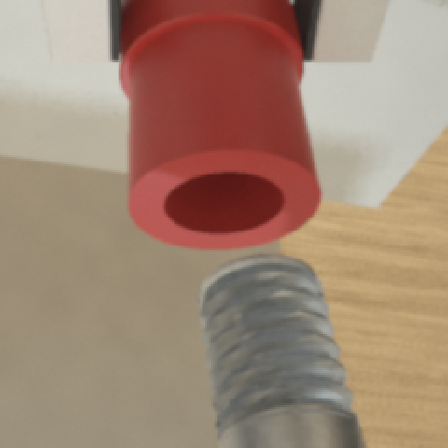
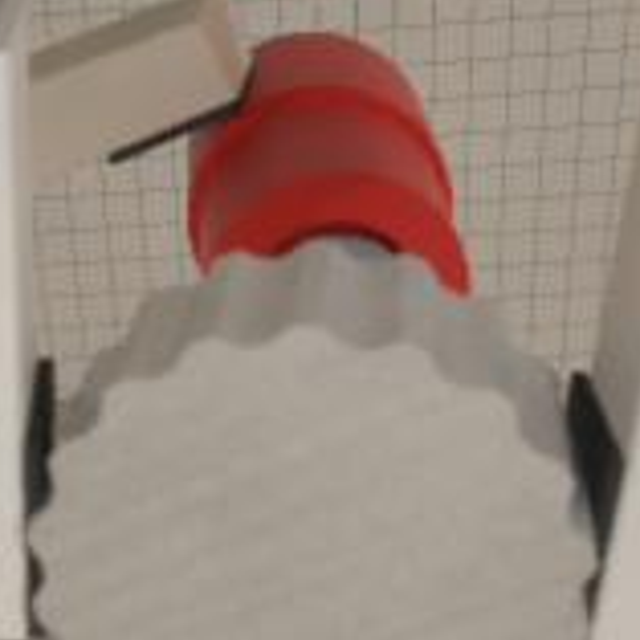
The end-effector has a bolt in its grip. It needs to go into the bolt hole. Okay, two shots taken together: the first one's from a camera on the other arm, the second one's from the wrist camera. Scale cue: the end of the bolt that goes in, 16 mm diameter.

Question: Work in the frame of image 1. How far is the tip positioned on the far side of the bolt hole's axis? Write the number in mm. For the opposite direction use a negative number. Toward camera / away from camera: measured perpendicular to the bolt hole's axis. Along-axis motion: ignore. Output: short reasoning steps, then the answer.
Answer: Image 1: tip at (257, 286), bolt hole at (223, 204)
Image 2: tip at (339, 314), bolt hole at (335, 300)
Let g be the gap along the axis, d the offset away from image 1's camera, and s the offset to the right in image 1
s ≈ 3.3 mm
In image 1 it looks 10.3 mm out along the axis: 0.87 g + 0.49 d - 0.01 s = 10.3
In image 2 it looks 0.1 mm across the axis (right is positive): 0.93 d - 0.38 s = 0.1
Solving: g = 11.1 mm, d = 1.5 mm
Final answer: +1.5
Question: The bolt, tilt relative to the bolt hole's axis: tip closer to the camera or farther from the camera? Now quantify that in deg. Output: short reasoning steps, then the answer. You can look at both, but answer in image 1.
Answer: If it were straight, the bolt would be seen about 66° from end-on
It's seen about 60° from end-on
Its rear end leans 66 - 60 = 6° closer to the camera, so its tip points farther from the camera
Final answer: farther, 6 degrees
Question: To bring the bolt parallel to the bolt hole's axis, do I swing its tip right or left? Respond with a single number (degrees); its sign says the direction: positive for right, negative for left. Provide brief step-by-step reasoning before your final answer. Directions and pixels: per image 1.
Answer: Tip at (257, 286)
10 mm back along its center line: (274, 365)
If it were straight, that would be at (267, 370)
The difference has a component of 6.8 px right
At about 8.58 px/mm, that's 6.8 / 8.58 = 0.8 mm
Its rear end leans asin(0.8 / 10) = 5° that way, so its tip points left
Final answer: +5
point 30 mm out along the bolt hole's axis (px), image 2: (364, 447)
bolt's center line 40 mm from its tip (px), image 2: (309, 544)
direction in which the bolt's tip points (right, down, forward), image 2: [0.15, -0.51, 0.84]
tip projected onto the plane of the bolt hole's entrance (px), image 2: (329, 267)
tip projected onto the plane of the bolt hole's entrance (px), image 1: (248, 208)
